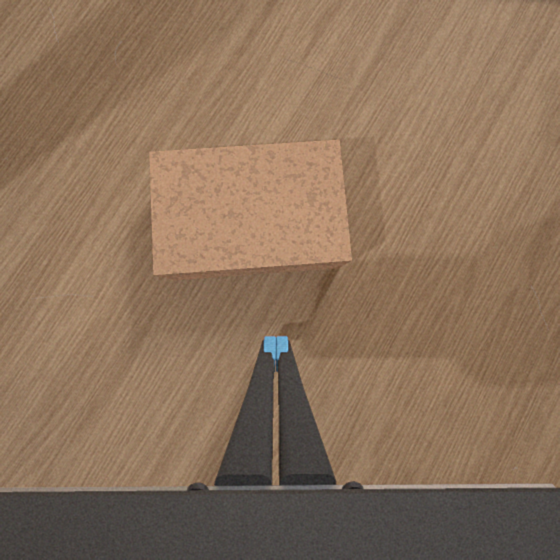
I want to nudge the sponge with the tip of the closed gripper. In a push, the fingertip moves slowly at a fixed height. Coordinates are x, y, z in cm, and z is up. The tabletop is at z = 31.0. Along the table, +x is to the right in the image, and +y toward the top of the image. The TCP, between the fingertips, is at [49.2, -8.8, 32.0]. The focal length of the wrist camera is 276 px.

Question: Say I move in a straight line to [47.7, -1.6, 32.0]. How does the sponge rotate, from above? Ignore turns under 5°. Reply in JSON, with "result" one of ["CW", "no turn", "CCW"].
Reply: {"result": "no turn"}
